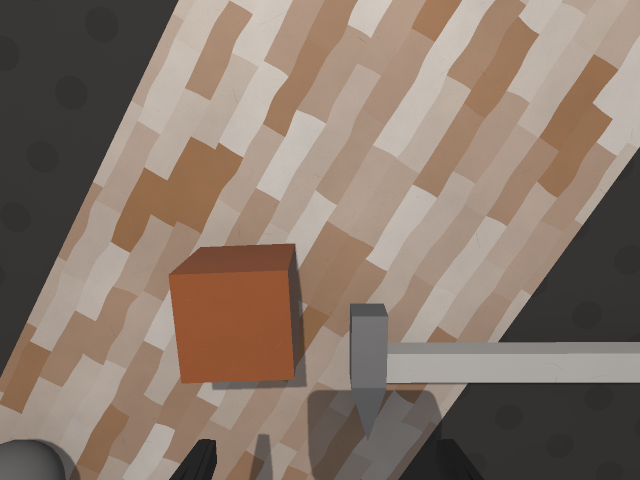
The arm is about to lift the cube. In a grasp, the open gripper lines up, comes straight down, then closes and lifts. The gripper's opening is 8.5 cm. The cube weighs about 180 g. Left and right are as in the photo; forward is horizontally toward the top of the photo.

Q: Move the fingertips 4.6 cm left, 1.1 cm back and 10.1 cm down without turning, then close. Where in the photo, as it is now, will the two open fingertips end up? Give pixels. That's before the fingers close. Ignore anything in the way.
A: (181, 355) and (320, 355)

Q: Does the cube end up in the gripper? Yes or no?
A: No
